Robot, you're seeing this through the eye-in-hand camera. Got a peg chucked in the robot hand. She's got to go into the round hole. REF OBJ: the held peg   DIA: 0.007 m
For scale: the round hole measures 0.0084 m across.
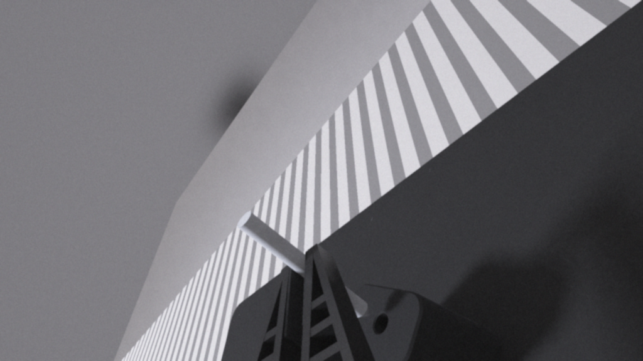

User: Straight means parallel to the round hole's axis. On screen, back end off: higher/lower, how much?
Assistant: Higher, 11°

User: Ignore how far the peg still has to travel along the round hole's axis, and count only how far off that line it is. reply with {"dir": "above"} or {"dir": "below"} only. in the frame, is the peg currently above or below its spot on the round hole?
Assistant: {"dir": "above"}

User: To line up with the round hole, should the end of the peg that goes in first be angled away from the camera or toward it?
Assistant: toward

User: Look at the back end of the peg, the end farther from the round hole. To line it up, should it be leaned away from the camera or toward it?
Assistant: Away

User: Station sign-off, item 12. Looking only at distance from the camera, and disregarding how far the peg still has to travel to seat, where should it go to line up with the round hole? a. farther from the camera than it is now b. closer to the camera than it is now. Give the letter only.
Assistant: b

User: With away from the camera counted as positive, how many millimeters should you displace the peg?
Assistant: -2.3 mm

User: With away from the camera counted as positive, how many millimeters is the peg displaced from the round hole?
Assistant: 2.3 mm
